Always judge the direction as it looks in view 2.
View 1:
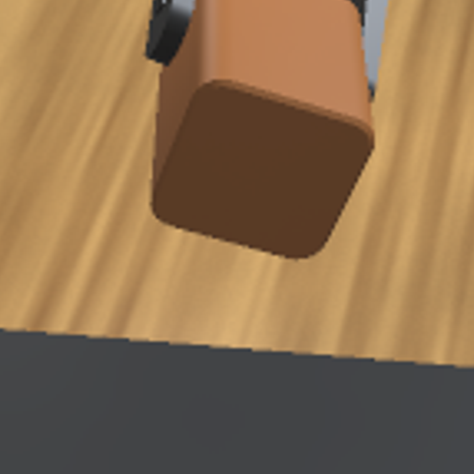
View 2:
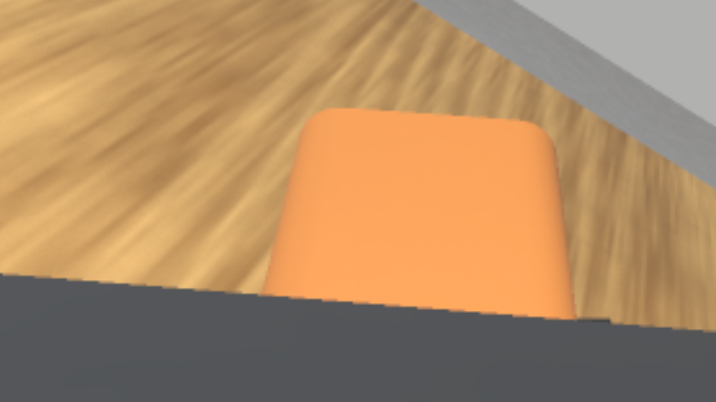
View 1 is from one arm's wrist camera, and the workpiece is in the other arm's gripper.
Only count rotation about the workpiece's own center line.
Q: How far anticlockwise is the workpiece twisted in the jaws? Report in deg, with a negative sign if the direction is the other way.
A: -5

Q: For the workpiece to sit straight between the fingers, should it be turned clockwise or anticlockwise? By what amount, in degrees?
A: 5 degrees anticlockwise
